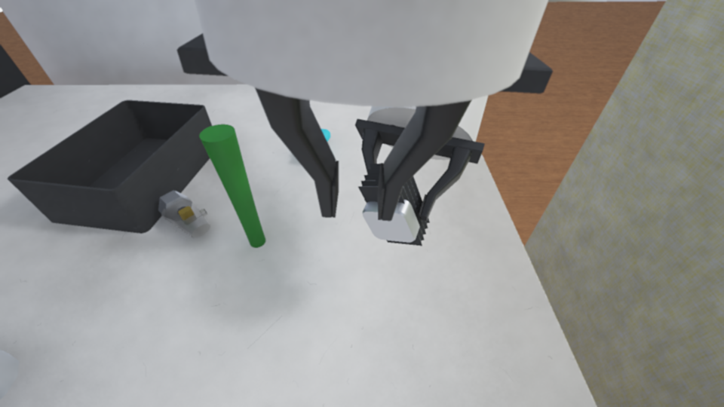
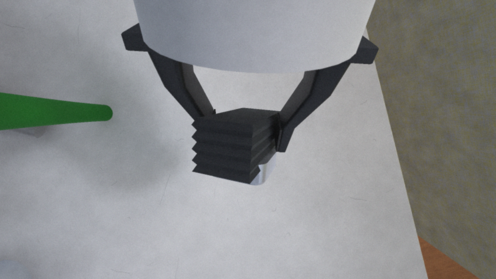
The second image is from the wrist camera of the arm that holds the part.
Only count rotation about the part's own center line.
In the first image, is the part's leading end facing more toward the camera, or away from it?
Toward

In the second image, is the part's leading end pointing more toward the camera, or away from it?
Away

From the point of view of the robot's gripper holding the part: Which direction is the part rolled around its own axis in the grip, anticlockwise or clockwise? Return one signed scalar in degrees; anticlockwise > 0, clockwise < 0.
-20

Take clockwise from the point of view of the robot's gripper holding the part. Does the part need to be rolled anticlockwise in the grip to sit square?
Yes

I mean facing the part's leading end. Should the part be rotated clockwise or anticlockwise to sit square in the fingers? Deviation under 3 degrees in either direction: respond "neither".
Clockwise

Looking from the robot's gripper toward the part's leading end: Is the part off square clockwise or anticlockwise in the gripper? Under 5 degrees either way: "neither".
Clockwise
